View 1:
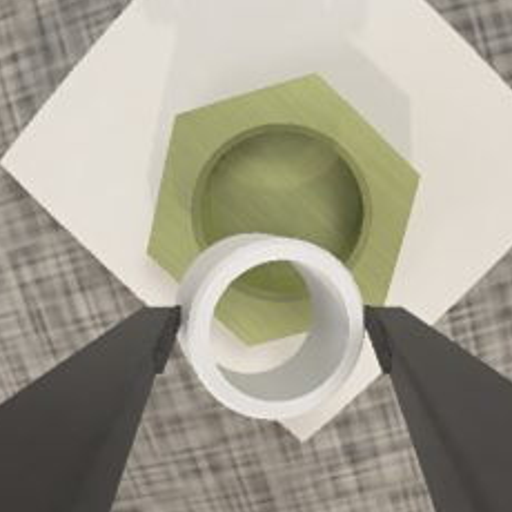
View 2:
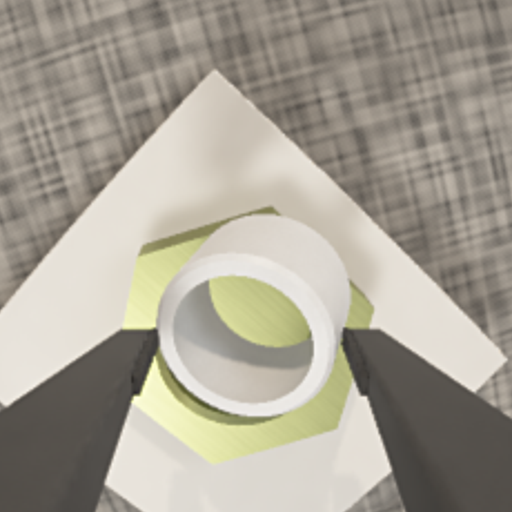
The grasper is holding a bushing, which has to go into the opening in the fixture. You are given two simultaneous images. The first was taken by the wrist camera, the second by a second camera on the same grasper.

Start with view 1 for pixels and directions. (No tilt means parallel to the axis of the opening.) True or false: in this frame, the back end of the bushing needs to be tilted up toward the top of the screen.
False
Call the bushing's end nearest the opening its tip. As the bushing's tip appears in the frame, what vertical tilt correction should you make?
Tip tilted up
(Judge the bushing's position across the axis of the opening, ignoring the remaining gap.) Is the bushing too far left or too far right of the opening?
left
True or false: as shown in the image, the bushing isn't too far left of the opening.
False
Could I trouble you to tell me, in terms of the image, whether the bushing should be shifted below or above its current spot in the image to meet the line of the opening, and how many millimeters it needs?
Above, 20.4 mm
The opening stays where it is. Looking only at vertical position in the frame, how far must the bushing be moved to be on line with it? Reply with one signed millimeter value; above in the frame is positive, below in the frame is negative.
+20.4 mm
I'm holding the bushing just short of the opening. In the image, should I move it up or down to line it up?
up
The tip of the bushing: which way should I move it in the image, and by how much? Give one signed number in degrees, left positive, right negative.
-17.9°
